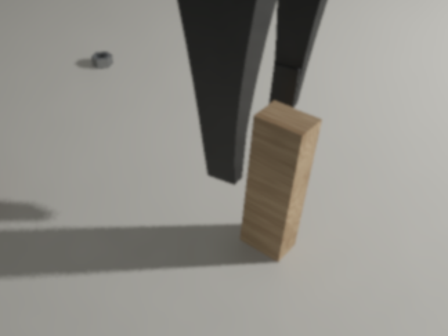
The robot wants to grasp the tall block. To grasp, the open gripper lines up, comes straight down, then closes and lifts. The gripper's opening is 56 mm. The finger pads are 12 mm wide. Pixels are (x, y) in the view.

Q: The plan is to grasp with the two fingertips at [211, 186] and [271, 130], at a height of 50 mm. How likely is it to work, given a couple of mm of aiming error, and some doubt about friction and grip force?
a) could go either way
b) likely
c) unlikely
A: a
